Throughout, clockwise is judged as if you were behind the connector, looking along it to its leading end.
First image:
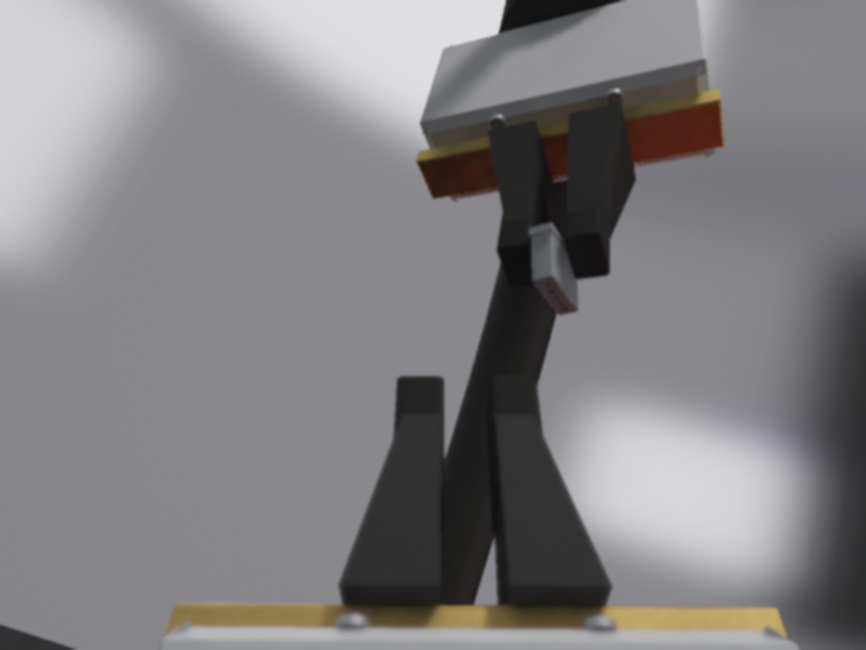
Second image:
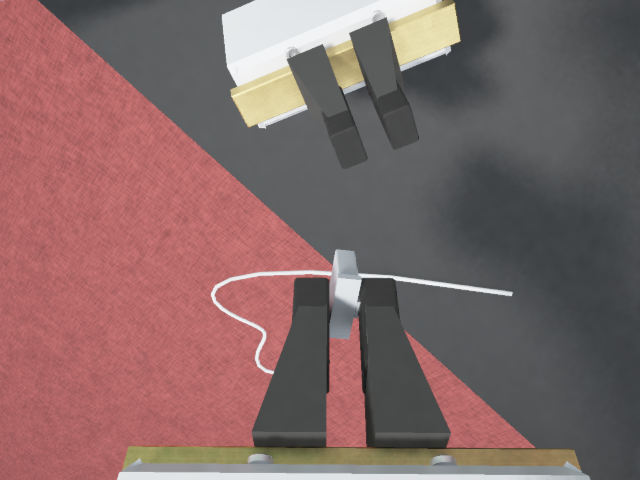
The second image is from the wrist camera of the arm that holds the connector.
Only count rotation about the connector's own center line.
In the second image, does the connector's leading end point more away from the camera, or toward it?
Away
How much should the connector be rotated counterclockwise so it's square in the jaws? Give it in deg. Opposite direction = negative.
8
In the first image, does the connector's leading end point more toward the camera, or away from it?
Toward
